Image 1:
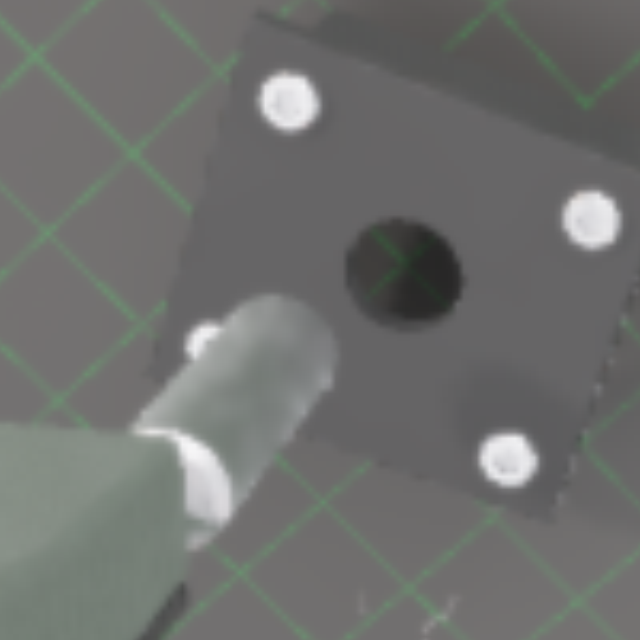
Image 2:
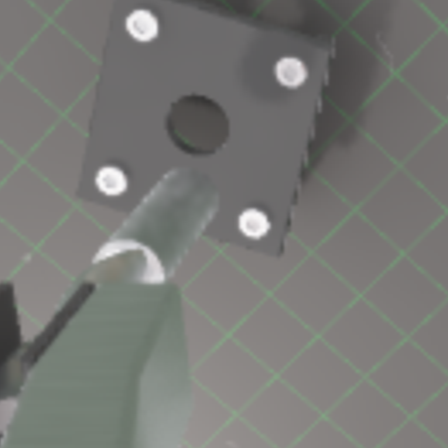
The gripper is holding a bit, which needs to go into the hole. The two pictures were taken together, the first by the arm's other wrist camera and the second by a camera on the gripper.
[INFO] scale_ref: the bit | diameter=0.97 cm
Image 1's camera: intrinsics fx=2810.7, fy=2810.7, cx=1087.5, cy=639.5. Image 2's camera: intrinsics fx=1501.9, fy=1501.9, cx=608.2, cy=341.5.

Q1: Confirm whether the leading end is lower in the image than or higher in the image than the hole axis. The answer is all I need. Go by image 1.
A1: Lower

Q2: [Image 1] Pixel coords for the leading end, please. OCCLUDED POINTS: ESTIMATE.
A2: [283, 346]

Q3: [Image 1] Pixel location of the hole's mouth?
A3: [403, 276]

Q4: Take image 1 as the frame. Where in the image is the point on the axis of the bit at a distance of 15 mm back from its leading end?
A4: [234, 406]

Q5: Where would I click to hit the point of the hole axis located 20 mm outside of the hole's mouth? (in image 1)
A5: [350, 347]

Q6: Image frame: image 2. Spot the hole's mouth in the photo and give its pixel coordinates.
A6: [197, 125]

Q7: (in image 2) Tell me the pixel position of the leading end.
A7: [189, 194]

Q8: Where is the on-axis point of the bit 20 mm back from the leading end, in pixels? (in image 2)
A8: [155, 239]

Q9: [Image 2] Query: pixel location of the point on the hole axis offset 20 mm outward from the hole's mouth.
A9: [165, 162]

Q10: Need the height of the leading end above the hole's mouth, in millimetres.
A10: 16

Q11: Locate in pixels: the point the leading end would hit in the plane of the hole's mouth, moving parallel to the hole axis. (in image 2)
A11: [213, 164]

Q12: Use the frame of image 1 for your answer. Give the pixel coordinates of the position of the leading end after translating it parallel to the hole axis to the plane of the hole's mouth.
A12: [328, 291]
